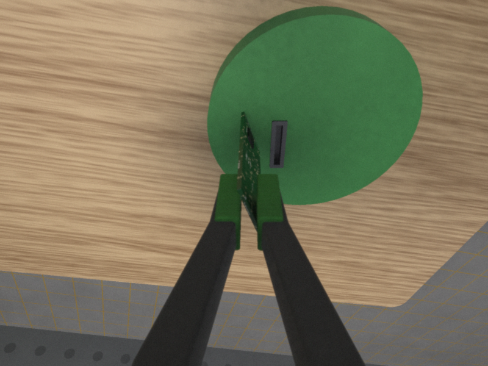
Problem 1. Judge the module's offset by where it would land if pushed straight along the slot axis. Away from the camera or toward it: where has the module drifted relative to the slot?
Toward it
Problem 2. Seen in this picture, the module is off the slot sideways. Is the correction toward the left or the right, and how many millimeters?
Toward the right, 13.6 mm
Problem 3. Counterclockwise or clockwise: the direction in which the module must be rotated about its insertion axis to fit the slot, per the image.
clockwise
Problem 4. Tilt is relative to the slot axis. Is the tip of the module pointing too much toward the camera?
No
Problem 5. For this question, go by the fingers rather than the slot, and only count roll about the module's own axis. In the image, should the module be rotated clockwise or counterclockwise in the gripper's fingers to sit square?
clockwise
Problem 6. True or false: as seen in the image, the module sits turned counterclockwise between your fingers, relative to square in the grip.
True
